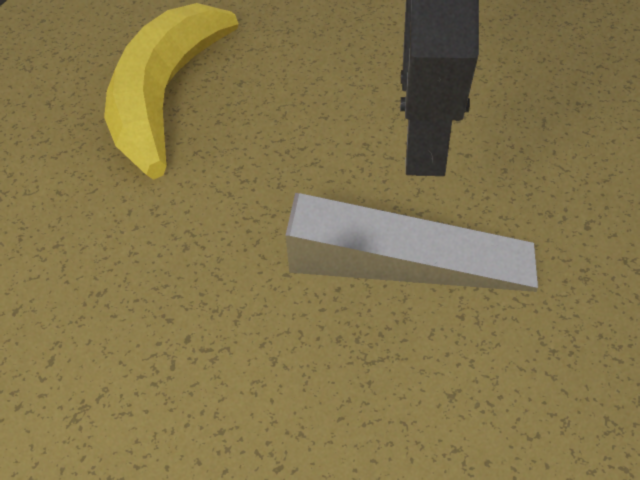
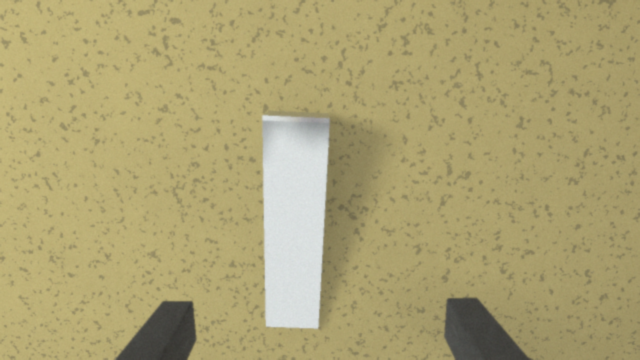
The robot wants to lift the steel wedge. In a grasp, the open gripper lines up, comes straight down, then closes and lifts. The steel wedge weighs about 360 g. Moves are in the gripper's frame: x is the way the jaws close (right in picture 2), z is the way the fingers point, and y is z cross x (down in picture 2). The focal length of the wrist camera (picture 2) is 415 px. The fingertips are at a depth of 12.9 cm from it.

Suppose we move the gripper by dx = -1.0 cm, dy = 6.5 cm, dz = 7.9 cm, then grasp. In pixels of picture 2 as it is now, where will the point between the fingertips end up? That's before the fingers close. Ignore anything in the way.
(301, 343)

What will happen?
The fingers miss it, and close on air.

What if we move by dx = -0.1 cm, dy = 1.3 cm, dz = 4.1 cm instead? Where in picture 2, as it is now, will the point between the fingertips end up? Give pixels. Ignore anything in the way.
(317, 291)

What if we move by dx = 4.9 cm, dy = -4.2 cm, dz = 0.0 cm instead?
(487, 188)

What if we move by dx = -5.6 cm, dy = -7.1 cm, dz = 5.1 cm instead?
(172, 84)

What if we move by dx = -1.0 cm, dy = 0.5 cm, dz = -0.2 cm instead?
(288, 338)
